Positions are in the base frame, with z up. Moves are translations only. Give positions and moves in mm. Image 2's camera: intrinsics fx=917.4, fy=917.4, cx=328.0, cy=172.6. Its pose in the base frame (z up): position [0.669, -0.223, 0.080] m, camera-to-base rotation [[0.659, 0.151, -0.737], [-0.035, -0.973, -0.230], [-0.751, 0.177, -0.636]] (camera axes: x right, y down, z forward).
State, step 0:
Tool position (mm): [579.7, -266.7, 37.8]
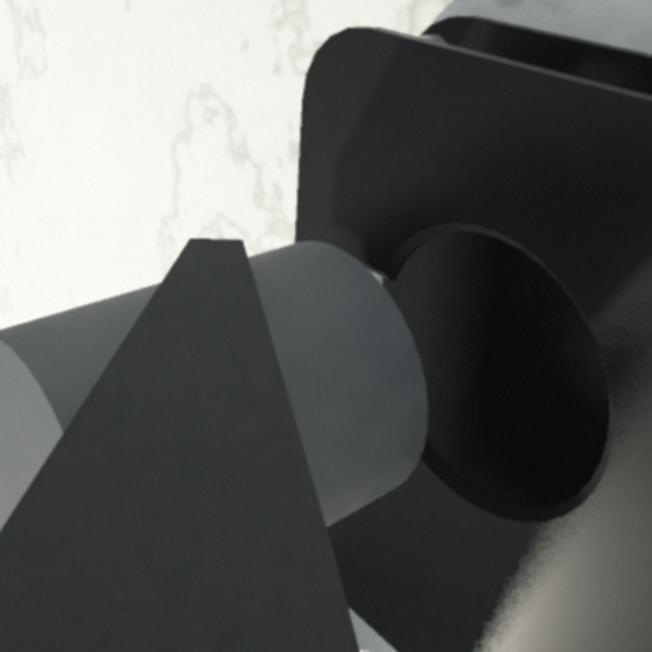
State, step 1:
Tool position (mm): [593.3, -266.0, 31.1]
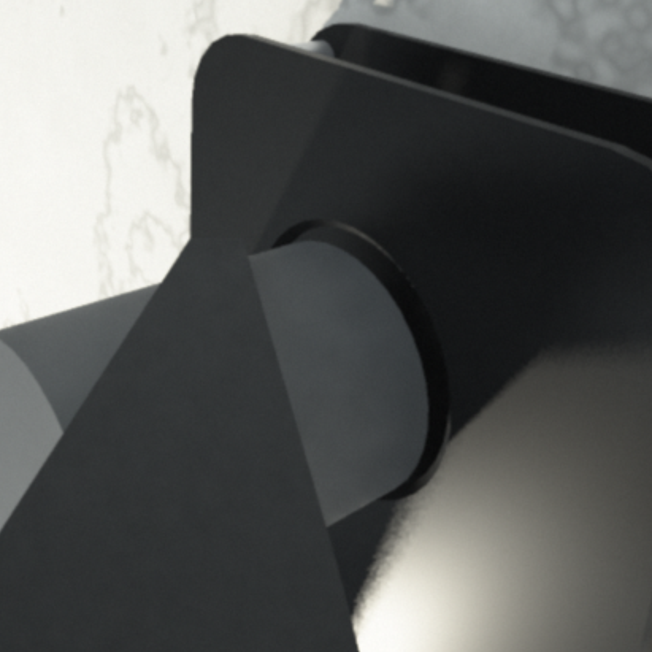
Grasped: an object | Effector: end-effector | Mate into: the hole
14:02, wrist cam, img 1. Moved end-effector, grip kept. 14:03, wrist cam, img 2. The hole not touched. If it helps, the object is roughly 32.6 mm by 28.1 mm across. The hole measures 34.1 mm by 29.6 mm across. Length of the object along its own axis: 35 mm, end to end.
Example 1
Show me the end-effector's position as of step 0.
[579.7, -266.7, 37.8]
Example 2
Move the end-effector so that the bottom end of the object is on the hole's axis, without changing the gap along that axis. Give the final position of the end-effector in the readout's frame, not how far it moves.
[593.2, -265.7, 31.1]
